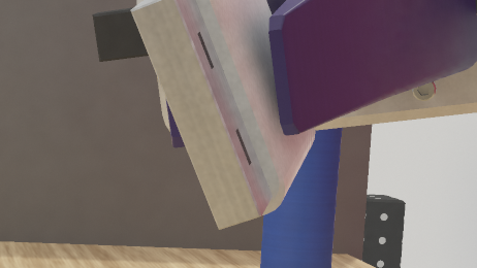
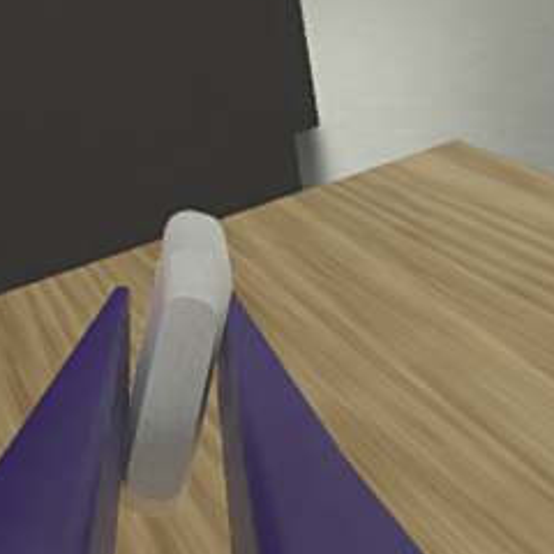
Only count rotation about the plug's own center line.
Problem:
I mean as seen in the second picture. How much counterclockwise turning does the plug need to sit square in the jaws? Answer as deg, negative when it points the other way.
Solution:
12.9

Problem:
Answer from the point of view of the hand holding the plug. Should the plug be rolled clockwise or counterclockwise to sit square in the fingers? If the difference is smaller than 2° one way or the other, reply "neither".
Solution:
Counterclockwise

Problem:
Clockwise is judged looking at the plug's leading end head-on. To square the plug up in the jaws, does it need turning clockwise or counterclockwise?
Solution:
Clockwise

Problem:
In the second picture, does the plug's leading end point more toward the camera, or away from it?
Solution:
Away

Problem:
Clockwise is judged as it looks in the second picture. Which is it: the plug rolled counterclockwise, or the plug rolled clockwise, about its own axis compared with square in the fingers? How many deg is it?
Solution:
Clockwise, 12.9°
